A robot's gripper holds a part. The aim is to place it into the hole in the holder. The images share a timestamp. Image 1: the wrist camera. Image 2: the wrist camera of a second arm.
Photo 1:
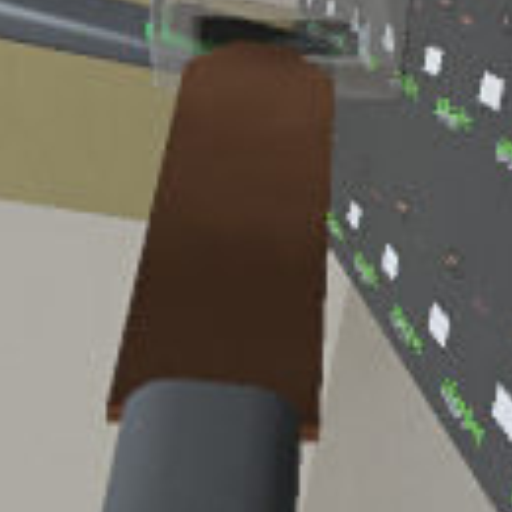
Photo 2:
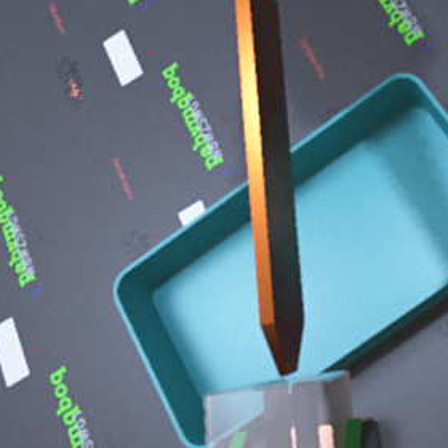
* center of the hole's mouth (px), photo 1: (281,40)
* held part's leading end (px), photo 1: (264,46)
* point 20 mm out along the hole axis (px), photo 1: (283,122)
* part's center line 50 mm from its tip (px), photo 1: (230,296)
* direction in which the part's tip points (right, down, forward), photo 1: [0.00, -0.62, 0.79]
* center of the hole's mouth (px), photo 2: (289,379)
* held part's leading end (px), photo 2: (288,374)
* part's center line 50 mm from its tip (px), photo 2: (264,70)
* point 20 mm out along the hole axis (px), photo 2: (279,256)
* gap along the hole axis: 0.9 mm
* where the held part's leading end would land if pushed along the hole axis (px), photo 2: (289,380)
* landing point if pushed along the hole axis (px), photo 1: (263,43)
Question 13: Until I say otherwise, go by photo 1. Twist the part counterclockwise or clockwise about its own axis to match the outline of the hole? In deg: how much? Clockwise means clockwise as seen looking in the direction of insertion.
counterclockwise, 4 degrees
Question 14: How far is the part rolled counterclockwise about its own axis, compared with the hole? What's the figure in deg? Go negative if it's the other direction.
-4
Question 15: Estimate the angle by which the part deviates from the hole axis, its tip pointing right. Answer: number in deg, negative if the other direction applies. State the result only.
+4
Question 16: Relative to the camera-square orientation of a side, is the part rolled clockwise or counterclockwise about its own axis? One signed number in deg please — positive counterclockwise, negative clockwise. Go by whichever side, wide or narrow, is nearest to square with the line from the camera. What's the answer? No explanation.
+1
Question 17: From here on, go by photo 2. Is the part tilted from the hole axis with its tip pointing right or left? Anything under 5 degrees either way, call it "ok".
ok
